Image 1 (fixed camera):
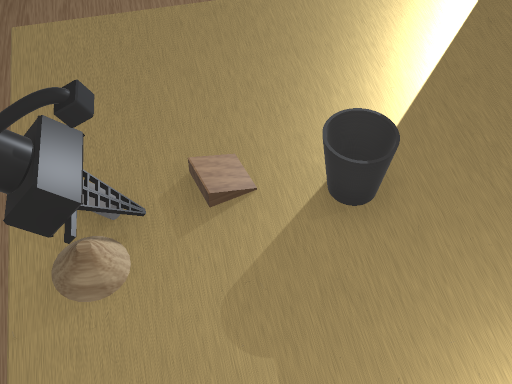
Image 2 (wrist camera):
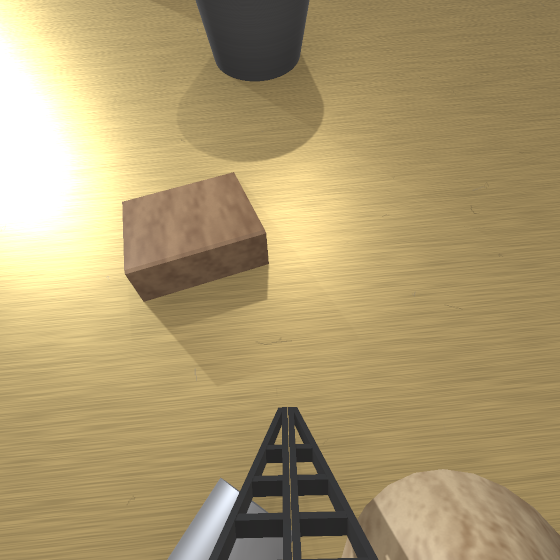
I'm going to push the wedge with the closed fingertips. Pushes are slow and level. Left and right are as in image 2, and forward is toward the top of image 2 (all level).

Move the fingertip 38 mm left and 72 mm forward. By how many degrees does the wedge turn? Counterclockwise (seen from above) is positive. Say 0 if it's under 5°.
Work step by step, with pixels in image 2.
The push goes from (287, 413) to (198, 242).
In image 2, it goes mostly up.
The center of mass is at (193, 235). Projected to the push's height, it's at (191, 228).
The push's line passes through the center of mass.
Pushing up, through the center of mass, slides it with almost no turn.
Answer: 0
